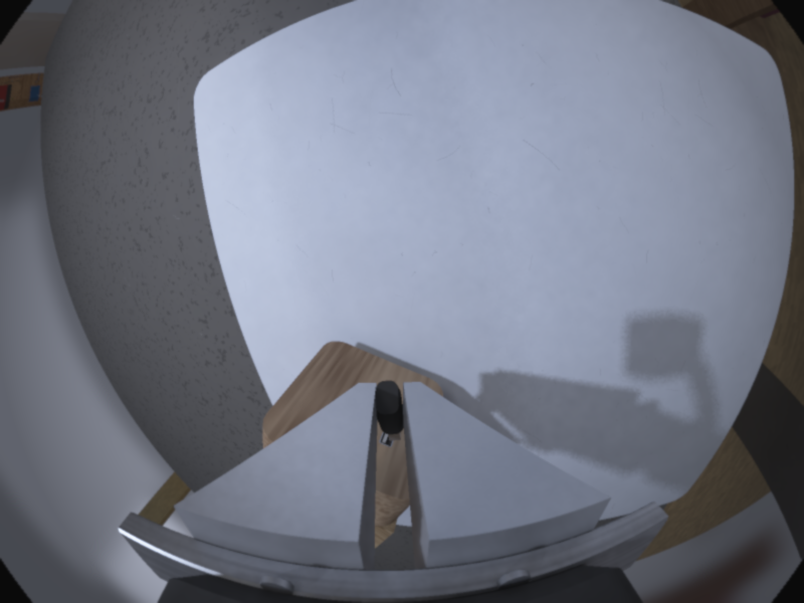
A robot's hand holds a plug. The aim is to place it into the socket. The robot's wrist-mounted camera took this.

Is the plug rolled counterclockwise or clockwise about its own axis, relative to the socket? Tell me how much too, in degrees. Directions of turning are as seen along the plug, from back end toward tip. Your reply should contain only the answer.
18.8° counterclockwise
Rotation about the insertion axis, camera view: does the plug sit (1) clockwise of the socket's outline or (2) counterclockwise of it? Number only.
2
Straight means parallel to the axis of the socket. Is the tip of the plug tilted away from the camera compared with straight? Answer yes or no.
yes
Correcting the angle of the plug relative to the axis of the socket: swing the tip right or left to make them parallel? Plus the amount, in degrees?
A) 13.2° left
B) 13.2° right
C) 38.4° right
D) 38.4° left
A
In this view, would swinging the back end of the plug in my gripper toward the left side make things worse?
Yes
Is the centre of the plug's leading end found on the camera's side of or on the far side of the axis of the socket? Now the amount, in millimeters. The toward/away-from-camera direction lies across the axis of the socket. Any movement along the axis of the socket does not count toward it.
4 mm to the camera's side
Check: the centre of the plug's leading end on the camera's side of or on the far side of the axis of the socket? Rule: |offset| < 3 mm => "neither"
Camera's side
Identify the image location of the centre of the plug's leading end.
x=394, y=427
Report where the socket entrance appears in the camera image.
x=388, y=434
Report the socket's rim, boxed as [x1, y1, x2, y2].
[379, 422, 397, 446]
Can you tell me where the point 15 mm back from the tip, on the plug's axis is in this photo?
x=391, y=413
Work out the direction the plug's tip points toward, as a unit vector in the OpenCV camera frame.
[0.06, 0.69, 0.72]
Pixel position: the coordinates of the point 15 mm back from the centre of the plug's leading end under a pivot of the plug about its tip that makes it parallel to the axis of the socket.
x=406, y=404
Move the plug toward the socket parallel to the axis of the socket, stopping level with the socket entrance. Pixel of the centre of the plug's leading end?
x=386, y=441
